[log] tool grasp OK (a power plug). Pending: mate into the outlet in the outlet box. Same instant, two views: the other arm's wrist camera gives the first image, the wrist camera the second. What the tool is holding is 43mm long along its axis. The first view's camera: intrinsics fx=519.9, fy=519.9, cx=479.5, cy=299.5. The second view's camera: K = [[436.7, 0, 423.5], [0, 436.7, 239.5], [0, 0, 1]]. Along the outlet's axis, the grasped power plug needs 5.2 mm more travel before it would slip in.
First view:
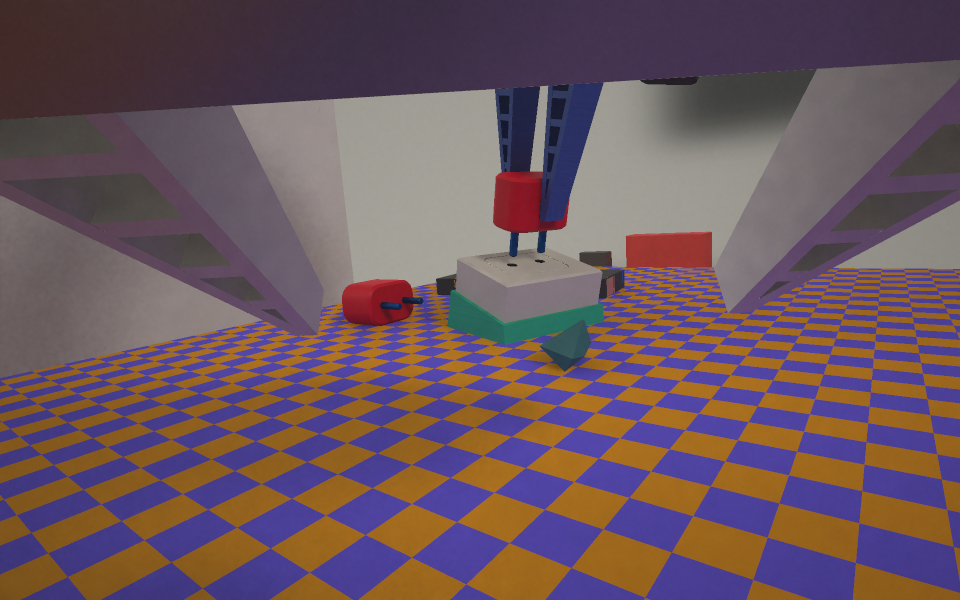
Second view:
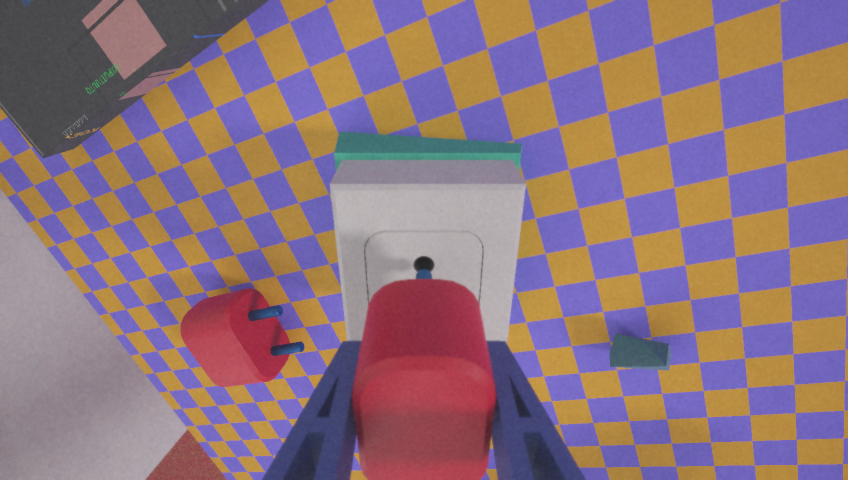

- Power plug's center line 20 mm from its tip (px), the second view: (423, 355)

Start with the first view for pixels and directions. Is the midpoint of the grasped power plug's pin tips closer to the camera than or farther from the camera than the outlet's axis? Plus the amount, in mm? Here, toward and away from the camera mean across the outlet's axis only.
0 mm

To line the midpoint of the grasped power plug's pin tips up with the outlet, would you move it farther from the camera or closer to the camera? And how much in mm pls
0 mm
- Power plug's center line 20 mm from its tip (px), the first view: (530, 218)
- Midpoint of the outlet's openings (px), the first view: (526, 263)
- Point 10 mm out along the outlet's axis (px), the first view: (527, 245)
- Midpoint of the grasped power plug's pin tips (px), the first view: (527, 254)
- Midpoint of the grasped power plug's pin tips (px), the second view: (423, 304)
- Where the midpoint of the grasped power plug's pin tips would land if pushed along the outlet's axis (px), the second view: (423, 293)
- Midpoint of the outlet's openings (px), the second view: (423, 293)
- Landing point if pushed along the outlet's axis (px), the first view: (526, 263)
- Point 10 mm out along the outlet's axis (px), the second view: (423, 315)
